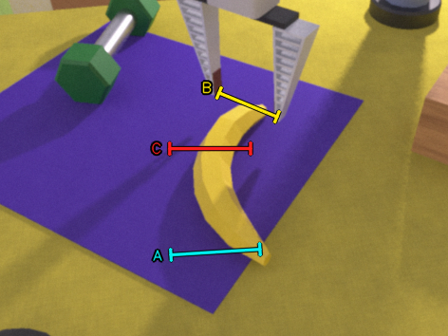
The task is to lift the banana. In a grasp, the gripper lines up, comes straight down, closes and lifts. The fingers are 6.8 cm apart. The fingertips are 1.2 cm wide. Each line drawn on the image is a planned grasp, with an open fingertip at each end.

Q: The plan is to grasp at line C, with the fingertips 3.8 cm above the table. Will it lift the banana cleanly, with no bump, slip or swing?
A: No
